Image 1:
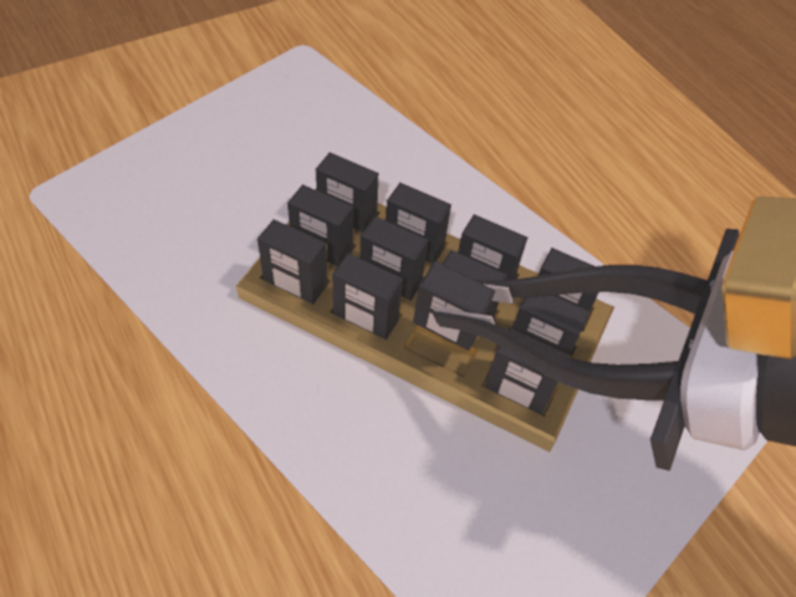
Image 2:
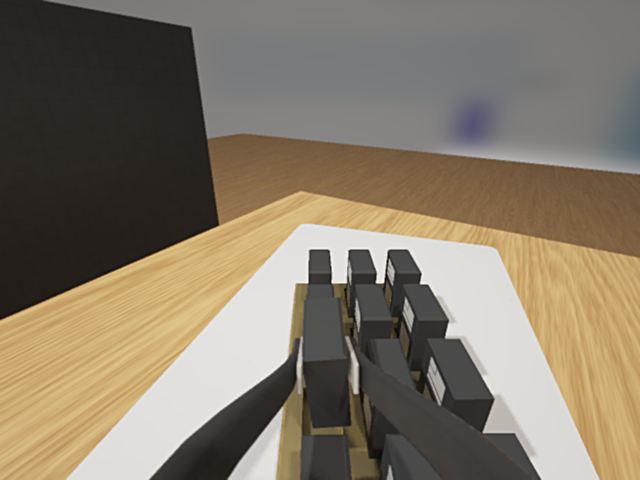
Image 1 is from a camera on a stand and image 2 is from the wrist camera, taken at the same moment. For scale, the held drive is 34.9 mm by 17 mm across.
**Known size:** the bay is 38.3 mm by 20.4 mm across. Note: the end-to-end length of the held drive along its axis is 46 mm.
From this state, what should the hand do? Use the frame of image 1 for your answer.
Tilt the held drive's top 6° further from the camera, pivoting on its lower end. Move the held drive 4 mm nearer to the camera. Then push it straight in.
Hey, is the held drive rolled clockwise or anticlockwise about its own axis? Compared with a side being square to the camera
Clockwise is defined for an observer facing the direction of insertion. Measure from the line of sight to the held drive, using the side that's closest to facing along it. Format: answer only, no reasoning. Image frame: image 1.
clockwise
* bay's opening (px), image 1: [441, 349]
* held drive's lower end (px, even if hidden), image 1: [447, 326]
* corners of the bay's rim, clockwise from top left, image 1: [419, 322], [478, 350], [463, 377], [403, 348]
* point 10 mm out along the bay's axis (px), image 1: [442, 340]
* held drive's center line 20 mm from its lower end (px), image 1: [451, 309]
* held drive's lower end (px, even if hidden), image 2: [330, 393]
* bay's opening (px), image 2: [321, 419]
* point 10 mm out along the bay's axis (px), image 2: [322, 406]
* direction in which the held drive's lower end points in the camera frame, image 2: [0.09, 0.87, 0.49]
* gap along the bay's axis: 19 mm
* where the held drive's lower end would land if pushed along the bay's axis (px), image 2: [329, 418]
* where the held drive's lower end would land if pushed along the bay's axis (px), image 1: [443, 343]
